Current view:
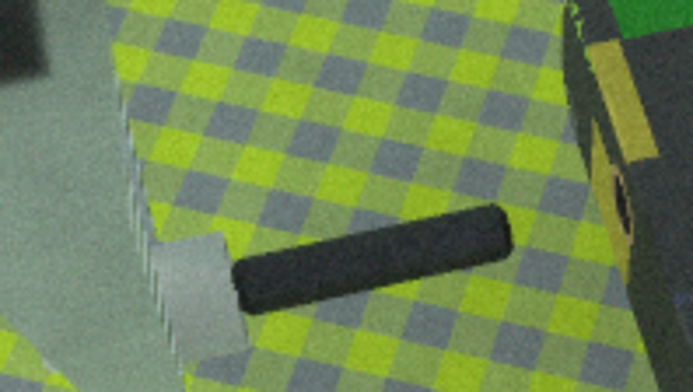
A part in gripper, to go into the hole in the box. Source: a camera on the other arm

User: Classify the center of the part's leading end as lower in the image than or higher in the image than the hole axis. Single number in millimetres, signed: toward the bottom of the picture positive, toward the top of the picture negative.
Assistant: 0.0
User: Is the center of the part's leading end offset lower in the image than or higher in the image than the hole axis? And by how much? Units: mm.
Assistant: 0.0 mm
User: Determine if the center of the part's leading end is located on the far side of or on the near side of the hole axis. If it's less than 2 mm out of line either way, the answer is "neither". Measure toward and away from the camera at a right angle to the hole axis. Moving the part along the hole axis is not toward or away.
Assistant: neither
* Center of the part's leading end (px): [508, 229]
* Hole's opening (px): [622, 204]
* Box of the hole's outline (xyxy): [613, 174, 630, 234]
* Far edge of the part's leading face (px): [506, 229]
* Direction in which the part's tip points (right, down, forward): [0.96, -0.23, 0.16]
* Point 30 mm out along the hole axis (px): [355, 263]
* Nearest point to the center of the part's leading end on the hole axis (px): [508, 229]
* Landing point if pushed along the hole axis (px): [622, 204]
